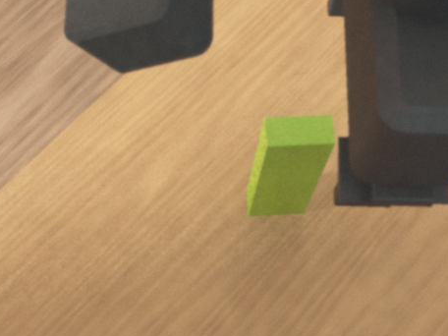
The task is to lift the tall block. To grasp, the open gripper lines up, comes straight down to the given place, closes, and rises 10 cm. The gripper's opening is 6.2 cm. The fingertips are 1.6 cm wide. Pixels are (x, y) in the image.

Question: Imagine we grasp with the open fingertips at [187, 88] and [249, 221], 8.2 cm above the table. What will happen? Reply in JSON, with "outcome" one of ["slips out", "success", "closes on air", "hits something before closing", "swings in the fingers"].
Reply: {"outcome": "closes on air"}
